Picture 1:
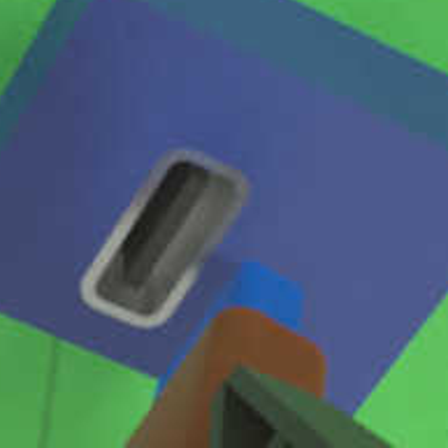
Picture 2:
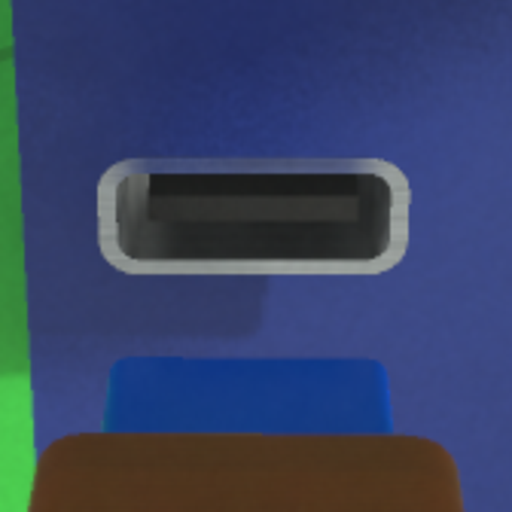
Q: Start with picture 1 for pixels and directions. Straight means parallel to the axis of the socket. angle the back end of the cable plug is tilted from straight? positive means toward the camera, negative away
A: +5°
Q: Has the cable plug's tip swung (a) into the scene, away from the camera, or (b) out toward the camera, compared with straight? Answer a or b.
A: a
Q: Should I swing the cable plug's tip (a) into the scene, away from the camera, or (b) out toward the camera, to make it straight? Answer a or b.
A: b
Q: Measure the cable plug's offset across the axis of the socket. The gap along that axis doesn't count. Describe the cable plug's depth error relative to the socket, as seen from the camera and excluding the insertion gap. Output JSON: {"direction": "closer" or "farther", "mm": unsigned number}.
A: {"direction": "farther", "mm": 3.4}
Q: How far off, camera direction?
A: 3.4 mm too far from the camera.
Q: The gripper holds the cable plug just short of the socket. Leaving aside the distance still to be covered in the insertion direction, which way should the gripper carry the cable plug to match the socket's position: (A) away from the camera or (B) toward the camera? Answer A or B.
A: B
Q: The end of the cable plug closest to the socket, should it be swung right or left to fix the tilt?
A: It should be swung left.
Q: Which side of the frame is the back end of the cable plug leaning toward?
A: Left
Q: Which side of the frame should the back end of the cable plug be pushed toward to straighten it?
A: Right
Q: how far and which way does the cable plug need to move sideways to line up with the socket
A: 5.4 mm left
